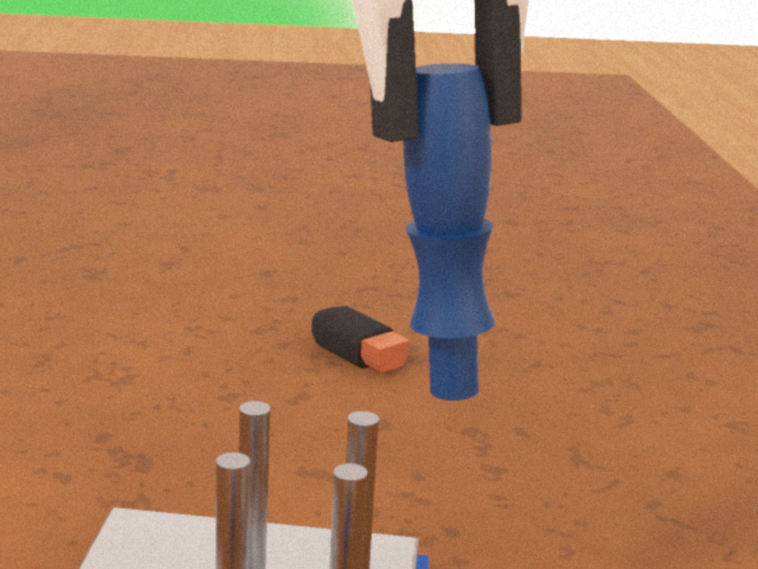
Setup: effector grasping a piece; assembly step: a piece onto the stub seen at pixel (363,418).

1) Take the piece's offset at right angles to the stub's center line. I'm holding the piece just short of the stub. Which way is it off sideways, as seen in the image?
Right.
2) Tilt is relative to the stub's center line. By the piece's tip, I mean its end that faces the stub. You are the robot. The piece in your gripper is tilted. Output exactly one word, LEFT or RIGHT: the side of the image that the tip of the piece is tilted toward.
RIGHT
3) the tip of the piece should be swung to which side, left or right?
left
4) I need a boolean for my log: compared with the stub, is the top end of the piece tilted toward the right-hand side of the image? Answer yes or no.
no
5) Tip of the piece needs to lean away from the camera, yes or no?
Yes
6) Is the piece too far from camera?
Yes
